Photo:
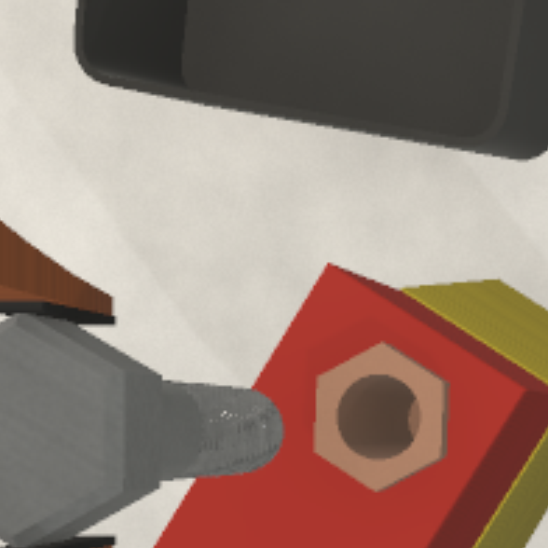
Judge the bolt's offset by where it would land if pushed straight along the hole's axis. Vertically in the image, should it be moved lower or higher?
Higher

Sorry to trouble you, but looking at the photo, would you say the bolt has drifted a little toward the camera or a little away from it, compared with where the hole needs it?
away

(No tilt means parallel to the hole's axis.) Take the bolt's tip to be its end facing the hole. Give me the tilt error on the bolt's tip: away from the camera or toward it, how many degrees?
Away from the camera, 5°
